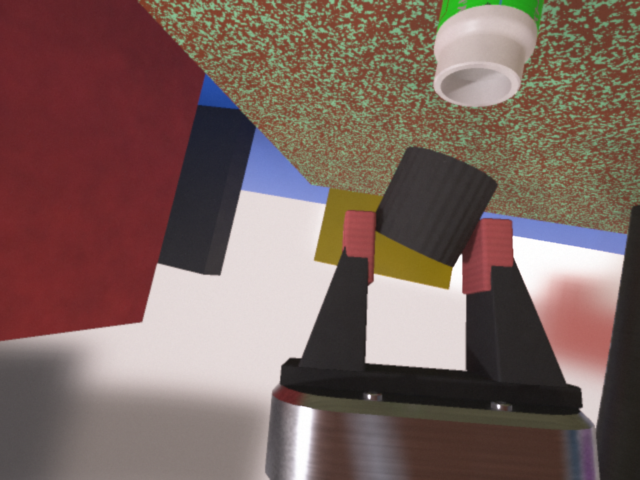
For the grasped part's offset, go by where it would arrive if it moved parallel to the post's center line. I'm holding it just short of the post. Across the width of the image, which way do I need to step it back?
To the right.
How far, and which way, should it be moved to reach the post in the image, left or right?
2.8 mm right
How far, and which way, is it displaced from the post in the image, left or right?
2.8 mm left
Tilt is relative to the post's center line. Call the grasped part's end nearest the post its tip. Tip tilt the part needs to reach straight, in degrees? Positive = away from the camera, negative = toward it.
+8.1°
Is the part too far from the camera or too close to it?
Too far from the camera, by 4.5 mm.
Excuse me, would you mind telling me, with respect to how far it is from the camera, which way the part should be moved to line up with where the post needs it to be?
Nearer the camera
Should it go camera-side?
Yes.
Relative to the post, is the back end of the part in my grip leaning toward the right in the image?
No
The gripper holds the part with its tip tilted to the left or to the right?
The tip is tilted to the right.
